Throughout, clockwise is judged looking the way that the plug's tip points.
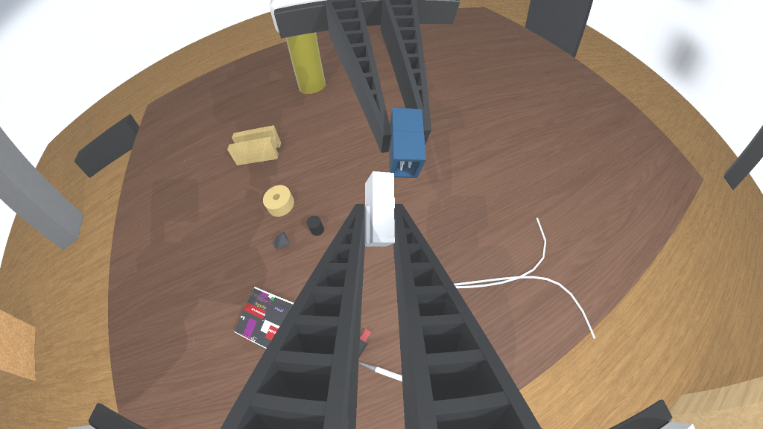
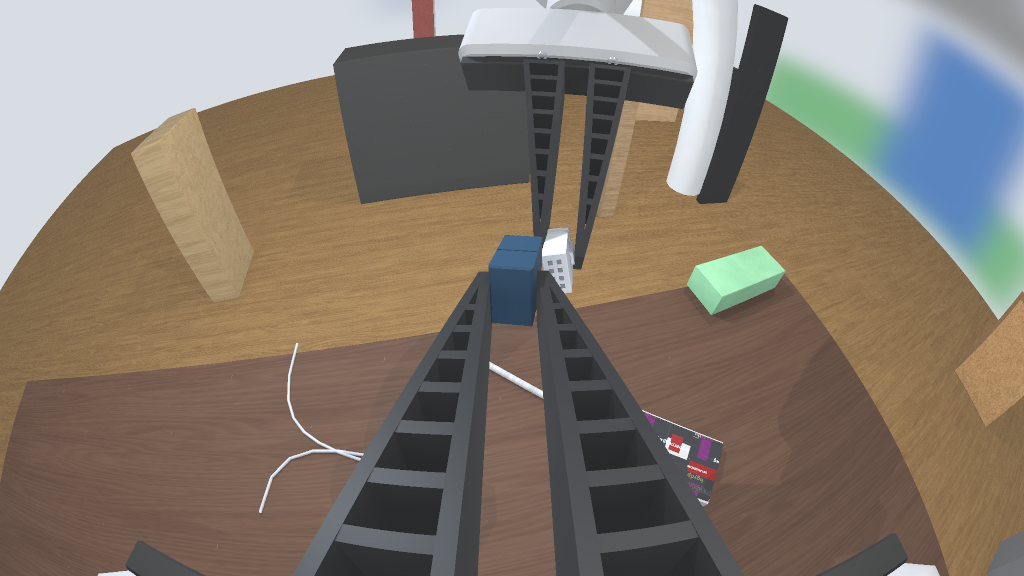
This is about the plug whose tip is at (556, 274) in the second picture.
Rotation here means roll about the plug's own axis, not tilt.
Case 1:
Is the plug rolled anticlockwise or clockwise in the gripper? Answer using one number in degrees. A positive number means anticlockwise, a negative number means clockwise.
-13.8
